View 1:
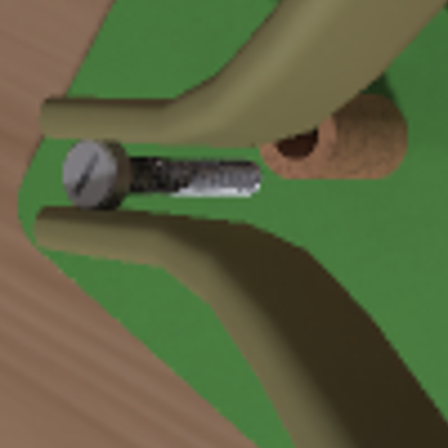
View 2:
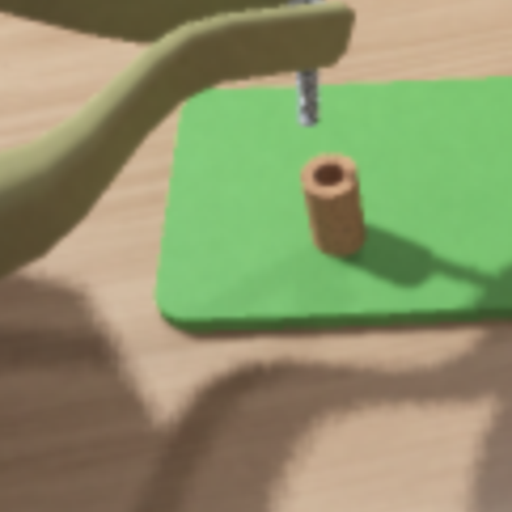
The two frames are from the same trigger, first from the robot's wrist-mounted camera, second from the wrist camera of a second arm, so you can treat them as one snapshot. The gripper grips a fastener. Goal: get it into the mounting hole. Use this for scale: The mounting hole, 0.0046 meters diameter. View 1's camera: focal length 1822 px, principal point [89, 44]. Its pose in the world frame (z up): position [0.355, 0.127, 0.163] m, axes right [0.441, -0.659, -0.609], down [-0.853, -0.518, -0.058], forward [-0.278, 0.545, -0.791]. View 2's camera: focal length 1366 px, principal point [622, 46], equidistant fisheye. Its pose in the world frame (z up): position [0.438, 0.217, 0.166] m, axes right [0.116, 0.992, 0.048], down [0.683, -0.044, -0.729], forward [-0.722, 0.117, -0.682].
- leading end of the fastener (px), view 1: [249, 177]
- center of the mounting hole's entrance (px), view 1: [295, 134]
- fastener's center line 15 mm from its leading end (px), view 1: [129, 175]
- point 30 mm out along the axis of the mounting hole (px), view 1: [87, 126]
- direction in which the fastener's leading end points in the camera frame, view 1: [0.69, 0.06, 0.72]
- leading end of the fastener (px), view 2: [308, 120]
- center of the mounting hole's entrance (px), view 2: [329, 174]
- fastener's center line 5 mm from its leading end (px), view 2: [308, 93]
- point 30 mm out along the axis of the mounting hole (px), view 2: [304, 13]
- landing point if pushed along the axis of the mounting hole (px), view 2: [314, 158]
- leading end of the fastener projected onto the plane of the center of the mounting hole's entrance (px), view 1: [296, 177]
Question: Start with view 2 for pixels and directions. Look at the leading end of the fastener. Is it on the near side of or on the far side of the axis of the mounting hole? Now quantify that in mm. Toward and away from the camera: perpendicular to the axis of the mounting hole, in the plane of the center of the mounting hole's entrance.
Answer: far side, 3.4 mm
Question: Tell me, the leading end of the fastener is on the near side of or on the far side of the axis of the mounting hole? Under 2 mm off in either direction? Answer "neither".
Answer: far side
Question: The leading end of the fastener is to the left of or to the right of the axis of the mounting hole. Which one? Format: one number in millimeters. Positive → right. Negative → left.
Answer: -1.6
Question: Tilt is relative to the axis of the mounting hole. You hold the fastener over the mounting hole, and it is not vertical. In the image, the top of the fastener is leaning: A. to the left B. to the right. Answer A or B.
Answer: B
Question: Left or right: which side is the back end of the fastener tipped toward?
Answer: Right
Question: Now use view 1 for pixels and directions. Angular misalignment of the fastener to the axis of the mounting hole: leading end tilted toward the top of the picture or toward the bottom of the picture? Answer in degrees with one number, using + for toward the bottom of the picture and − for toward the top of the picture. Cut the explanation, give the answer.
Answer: +0.5
